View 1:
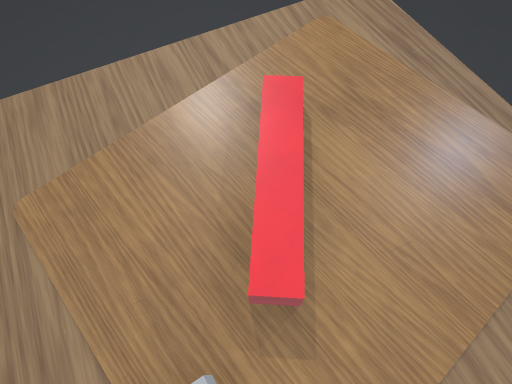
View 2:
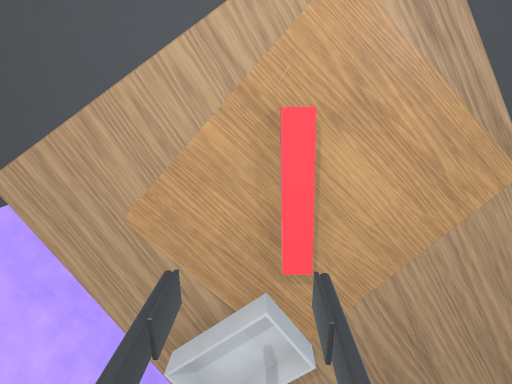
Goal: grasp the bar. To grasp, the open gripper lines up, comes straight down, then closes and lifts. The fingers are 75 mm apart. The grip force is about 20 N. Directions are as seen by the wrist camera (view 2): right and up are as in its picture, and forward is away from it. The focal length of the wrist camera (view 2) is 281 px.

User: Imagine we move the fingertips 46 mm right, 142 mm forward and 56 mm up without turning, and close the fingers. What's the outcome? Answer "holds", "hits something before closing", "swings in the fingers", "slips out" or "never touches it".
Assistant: holds

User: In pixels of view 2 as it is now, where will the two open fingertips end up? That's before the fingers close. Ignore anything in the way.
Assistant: (259, 190) and (329, 190)

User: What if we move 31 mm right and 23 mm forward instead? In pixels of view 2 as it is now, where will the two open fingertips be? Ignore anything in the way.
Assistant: (237, 274) and (353, 276)

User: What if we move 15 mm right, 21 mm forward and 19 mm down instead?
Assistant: (213, 304) and (330, 306)

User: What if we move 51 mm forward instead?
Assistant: (198, 263) and (298, 265)

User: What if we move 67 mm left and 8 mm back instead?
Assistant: (51, 291) and (189, 294)

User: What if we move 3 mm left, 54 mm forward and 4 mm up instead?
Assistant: (195, 256) and (294, 258)

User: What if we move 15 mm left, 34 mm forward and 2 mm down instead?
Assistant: (171, 273) and (280, 275)

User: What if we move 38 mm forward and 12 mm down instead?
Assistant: (194, 285) and (301, 287)
